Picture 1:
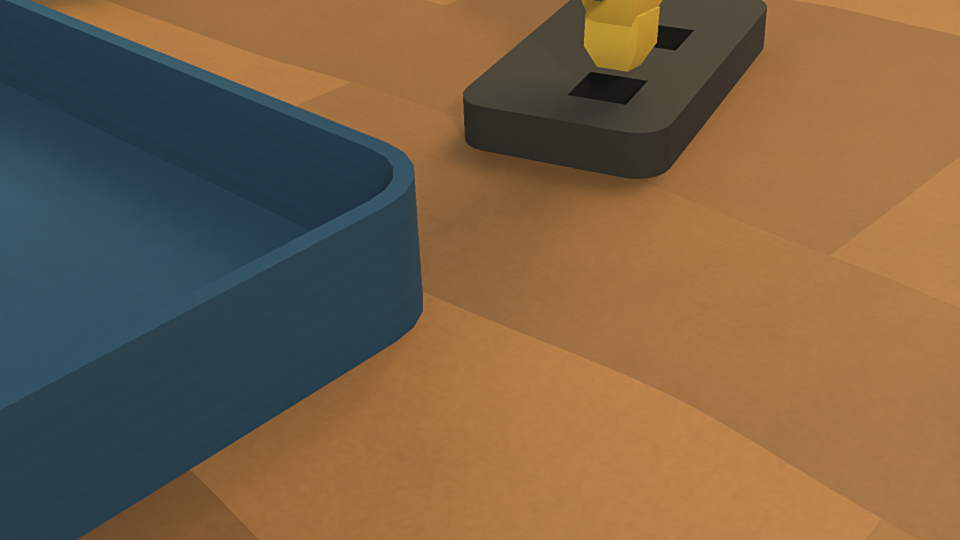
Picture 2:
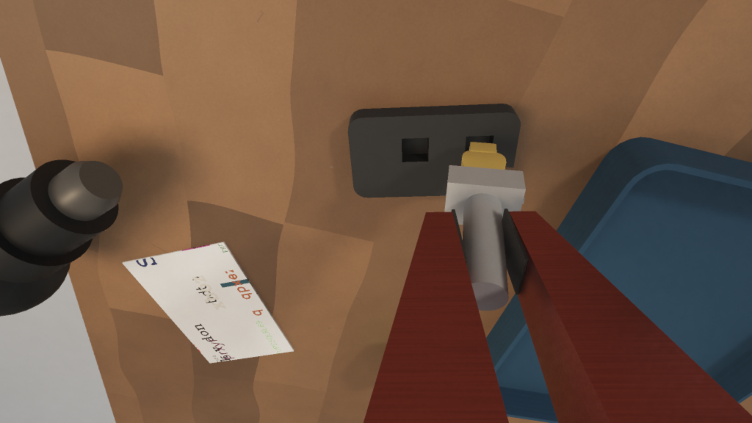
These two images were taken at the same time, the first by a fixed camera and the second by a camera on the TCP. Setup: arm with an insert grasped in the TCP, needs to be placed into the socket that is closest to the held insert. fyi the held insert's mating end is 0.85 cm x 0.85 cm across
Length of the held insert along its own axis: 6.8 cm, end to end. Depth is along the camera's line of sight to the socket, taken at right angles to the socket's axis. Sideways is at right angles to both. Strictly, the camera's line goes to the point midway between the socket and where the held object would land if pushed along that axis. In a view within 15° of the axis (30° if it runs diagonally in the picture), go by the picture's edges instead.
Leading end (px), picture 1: (618, 65)
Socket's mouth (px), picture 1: (607, 87)
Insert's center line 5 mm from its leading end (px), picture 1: (621, 33)
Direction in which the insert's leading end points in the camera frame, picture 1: [-0.03, 0.92, 0.40]
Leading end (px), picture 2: (481, 149)
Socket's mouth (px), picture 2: (478, 148)
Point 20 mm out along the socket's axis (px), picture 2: (489, 178)
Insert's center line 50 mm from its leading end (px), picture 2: (483, 244)
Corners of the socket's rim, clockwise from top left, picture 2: (466, 136), (493, 135), (490, 159), (464, 160)
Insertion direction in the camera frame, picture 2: [0.03, -0.61, 0.79]
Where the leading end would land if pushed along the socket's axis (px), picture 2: (479, 143)
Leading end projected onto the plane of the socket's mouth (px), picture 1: (618, 89)

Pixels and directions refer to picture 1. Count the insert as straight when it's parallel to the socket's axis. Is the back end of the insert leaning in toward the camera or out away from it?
away

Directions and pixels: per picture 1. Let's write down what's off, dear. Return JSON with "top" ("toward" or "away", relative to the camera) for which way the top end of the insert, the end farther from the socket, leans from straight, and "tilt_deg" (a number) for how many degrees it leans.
{"top": "away", "tilt_deg": 9}

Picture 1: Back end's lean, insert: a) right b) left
a

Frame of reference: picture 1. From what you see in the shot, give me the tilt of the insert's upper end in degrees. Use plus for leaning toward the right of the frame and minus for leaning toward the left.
3°

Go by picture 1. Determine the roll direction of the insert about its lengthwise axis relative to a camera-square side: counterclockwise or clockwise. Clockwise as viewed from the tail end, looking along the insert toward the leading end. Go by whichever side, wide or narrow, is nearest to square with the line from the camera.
Clockwise

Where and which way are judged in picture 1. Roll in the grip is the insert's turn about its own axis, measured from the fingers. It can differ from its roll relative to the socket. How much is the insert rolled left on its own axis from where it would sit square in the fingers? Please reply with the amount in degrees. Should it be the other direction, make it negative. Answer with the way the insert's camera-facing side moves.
0
